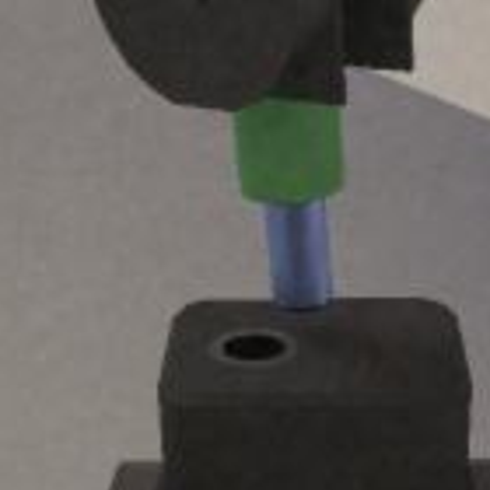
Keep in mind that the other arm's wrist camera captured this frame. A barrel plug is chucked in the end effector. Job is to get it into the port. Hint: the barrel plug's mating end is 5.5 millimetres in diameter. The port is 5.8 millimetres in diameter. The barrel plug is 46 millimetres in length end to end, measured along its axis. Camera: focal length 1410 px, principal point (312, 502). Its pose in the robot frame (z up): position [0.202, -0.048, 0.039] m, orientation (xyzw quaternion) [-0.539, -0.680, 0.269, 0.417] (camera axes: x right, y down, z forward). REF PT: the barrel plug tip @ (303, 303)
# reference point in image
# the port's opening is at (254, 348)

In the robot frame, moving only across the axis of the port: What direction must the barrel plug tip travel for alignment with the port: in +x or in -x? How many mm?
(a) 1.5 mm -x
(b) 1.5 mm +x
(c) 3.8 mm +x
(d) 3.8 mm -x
c

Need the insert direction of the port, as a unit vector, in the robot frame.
[0.00, 0.28, -0.96]

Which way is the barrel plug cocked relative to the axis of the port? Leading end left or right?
Right

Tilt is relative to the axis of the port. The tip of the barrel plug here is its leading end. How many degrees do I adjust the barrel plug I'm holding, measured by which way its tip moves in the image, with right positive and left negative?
-5°

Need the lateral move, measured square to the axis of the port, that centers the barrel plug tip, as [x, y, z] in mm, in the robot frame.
[3.8, -4.0, -1.2]

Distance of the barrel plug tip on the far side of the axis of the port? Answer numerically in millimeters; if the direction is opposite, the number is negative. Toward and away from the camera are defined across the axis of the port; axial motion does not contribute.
3.4

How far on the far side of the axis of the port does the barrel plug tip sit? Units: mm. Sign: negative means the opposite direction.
3.4
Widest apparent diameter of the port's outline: 64 px
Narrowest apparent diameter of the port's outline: 27 px
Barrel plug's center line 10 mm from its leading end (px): (293, 197)
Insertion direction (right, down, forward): [0.01, 0.86, 0.51]
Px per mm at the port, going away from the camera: 4.7
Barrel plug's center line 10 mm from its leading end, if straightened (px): (302, 196)
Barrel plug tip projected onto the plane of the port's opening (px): (304, 331)
